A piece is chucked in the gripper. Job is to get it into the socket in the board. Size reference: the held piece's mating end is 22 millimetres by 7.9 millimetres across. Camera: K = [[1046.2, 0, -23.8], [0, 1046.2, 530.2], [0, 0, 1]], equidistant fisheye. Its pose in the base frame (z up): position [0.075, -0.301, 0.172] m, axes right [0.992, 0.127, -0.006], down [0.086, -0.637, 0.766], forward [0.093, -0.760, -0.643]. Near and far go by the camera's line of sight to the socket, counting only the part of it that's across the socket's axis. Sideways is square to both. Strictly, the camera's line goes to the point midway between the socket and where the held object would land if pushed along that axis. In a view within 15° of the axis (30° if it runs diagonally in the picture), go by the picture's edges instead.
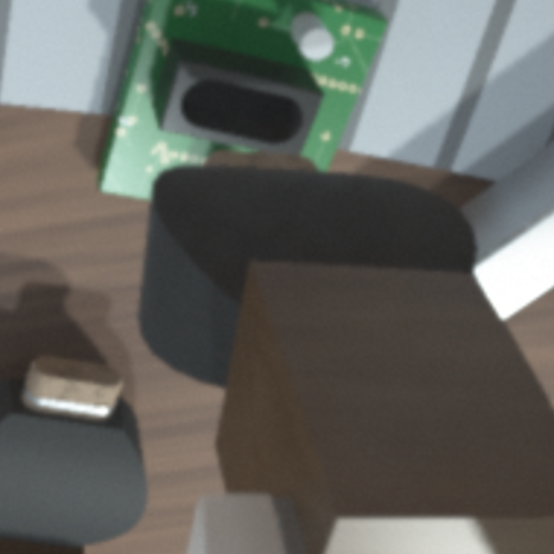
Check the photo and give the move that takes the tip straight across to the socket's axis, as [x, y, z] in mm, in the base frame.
[0.0, 2.4, 0.0]
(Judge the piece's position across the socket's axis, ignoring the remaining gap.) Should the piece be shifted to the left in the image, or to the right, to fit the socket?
It should be shifted to the right.
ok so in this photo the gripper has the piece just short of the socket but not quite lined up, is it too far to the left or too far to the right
too far to the left
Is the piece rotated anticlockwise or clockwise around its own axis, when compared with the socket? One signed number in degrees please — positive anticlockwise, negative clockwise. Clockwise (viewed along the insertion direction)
9.9
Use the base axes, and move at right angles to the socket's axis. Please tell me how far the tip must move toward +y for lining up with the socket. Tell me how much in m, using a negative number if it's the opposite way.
0.0024
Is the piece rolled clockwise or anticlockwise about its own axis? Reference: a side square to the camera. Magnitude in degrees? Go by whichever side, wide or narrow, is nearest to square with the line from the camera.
Clockwise, 30.2 deg
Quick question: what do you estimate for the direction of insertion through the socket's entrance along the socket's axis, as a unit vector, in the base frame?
[0.00, 0.00, -1.00]
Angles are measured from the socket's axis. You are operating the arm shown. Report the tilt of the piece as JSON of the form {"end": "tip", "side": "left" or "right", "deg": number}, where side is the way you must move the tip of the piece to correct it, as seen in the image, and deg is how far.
{"end": "tip", "side": "right", "deg": 1.5}
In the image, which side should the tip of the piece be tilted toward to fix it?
Right
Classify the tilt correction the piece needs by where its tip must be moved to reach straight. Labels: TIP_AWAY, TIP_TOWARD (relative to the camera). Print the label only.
TIP_TOWARD
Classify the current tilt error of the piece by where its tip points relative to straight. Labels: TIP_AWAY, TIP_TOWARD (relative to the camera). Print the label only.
TIP_AWAY
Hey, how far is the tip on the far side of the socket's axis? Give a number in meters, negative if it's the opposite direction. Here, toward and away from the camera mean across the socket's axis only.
0.0019
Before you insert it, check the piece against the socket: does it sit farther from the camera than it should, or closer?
Farther
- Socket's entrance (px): (242,112)
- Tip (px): (258,170)
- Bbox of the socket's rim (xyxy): [180, 79, 303, 143]
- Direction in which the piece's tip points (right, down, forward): [0.00, -0.74, 0.67]
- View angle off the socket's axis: 29.7 deg
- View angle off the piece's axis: 31.3 deg
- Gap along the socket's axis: 0.0185 m
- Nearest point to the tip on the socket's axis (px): (262,159)
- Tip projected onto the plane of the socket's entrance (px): (239,122)
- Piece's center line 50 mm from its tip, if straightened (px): (326,347)
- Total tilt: 2.2 deg
